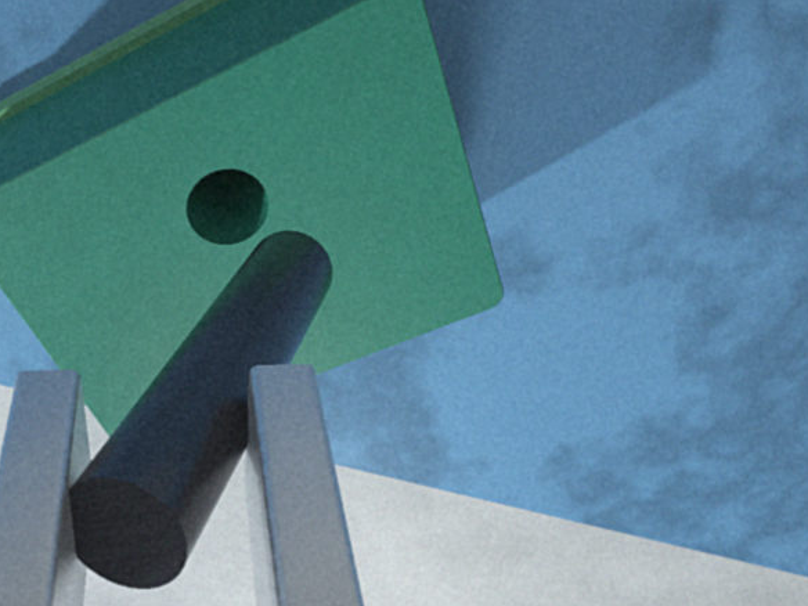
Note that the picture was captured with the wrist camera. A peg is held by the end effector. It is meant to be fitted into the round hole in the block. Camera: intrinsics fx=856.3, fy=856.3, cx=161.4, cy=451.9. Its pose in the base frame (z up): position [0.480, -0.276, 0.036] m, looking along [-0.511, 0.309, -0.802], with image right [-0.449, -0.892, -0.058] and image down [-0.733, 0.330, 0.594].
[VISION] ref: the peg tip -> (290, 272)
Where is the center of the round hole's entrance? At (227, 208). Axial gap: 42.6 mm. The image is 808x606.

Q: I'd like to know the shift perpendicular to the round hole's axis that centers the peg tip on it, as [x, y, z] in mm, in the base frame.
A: [-2.8, 12.2, -0.3]
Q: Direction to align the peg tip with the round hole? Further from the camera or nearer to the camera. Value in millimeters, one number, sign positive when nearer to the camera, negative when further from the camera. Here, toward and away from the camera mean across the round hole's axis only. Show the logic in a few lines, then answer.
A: Tip at (290, 272), round hole at (227, 208)
Gap along the axis ≈ 42.6 mm
Pushed straight in, it lands at (270, 175)
Its miss has a component of 23.3 px nearer to the camera
Scale that way ≈ 3.98 px/mm
Offset = 23.3 / 3.98 = 5.9 mm
Answer: -5.9
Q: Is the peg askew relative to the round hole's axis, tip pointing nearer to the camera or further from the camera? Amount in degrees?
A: Further, 12 degrees
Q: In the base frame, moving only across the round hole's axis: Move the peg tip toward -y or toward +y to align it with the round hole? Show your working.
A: Move to the right ≈ -11.1 mm, along [-0.25, -0.97, -0.03]
Move further from the camera ≈ 5.9 mm, along [-0.96, 0.26, -0.11]
y: -11.1 × -0.97 + 5.9 × 0.26 = 12.3 mm
Answer: +y
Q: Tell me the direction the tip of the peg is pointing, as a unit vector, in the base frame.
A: [-0.16, -0.25, -0.95]
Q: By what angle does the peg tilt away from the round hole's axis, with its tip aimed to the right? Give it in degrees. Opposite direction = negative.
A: 18
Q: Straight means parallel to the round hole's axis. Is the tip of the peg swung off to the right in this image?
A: Yes.
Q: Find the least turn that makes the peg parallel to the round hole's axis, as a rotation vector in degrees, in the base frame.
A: [15, -16, 2]
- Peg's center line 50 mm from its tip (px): (210, 396)
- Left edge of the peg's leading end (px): (249, 274)
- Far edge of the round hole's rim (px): (233, 244)
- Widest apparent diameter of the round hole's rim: 83 px
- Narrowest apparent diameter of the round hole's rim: 76 px
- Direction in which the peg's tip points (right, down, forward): [0.35, -0.53, 0.77]
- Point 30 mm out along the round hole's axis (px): (234, 274)
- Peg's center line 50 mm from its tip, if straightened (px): (325, 444)
